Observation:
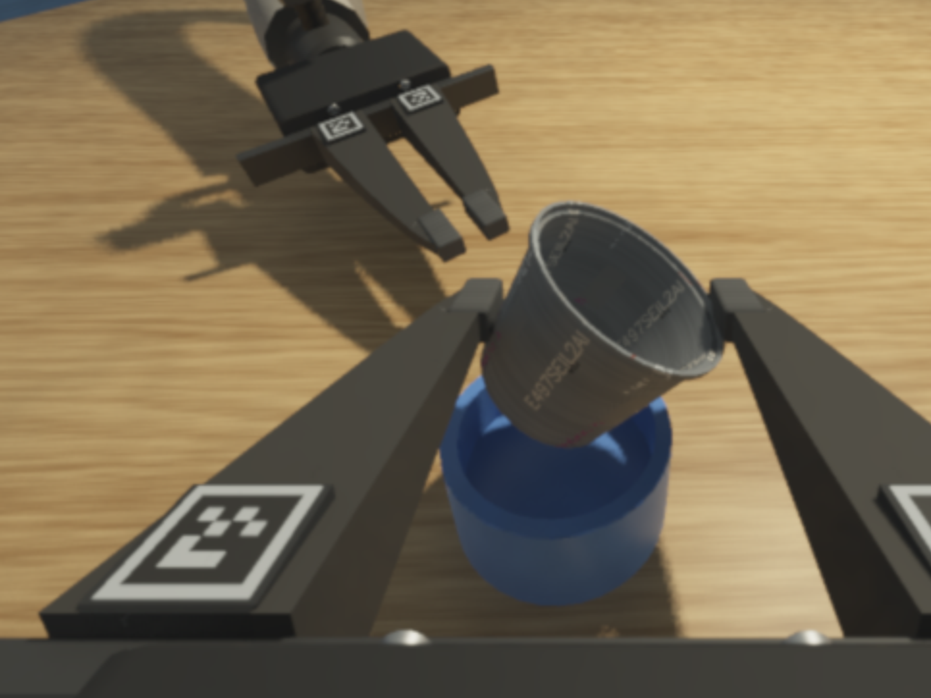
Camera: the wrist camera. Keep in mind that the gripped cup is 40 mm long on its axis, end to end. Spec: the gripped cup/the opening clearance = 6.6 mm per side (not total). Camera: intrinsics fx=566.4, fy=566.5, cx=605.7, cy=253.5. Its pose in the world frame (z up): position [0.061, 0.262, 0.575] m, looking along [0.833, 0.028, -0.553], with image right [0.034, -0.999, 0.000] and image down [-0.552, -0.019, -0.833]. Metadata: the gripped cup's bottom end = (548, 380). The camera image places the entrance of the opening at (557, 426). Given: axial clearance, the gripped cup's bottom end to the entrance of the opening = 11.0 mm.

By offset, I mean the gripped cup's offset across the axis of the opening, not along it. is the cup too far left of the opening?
yes
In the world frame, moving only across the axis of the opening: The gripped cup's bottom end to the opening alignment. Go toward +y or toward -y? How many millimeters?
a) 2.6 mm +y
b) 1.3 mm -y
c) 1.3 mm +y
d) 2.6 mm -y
d
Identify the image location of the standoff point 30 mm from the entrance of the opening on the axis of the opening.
(551, 343)
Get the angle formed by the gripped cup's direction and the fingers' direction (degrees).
78°
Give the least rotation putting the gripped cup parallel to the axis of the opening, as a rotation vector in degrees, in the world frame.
[-33, -1, 0]
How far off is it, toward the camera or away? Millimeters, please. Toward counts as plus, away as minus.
-6.5 mm
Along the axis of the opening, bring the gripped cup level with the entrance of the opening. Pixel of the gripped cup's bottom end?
(550, 408)
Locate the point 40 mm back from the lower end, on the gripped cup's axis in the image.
(633, 280)
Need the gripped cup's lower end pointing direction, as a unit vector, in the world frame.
[-0.01, 0.55, -0.84]
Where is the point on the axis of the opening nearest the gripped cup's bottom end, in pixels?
(555, 398)
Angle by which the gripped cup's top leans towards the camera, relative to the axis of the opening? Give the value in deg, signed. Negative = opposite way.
5
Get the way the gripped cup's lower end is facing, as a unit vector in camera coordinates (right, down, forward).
[-0.55, 0.69, 0.47]
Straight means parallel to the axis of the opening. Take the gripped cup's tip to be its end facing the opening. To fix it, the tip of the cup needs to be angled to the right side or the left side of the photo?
It needs to be angled to the right side.
